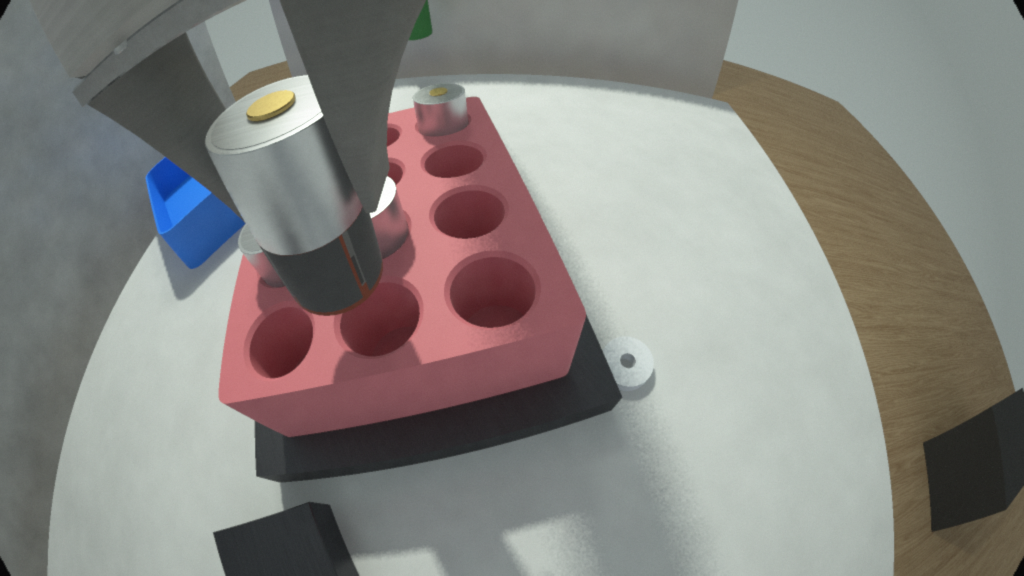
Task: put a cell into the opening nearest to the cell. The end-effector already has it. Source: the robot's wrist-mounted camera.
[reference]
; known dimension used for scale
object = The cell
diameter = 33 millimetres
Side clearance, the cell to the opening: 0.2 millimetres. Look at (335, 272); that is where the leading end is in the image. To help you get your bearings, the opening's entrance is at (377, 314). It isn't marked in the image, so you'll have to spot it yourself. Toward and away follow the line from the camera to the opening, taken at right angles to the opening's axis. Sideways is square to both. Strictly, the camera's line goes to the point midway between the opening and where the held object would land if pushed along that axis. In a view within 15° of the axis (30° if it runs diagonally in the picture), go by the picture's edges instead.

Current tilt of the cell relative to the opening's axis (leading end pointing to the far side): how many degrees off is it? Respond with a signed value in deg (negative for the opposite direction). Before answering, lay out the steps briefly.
If it were straight, the cell would be seen about 46° from end-on
It's seen about 40° from end-on
Its rear end leans 46 - 40 = 6° to the near side, so its leading end points to the far side
Final answer: 6
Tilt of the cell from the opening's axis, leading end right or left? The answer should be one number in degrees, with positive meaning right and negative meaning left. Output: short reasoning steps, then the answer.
Leading end at (335, 272)
50 mm back along its center line: (284, 147)
If it were straight, that would be at (267, 146)
The difference has a component of 15.4 px right
At about 4.16 px/mm, that's 15.4 / 4.16 = 3.7 mm
Its rear end leans asin(3.7 / 50) = 4° that way, so its leading end points left
Final answer: -4
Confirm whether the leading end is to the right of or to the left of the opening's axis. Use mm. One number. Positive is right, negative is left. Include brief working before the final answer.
Leading end at (335, 272), opening at (377, 314)
Gap along the axis ≈ 27.4 mm
Pushed straight in, it lands at (363, 315)
Its miss has a component of 12.0 px left
Scale that way ≈ 2.54 px/mm
Offset = 12.0 / 2.54 = 4.7 mm
Final answer: -4.7
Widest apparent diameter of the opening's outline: 85 px
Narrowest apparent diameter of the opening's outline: 69 px
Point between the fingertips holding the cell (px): (314, 197)
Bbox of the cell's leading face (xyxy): [291, 234, 383, 316]
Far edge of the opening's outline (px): (359, 287)
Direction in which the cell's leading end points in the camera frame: [-0.11, 0.54, 0.83]
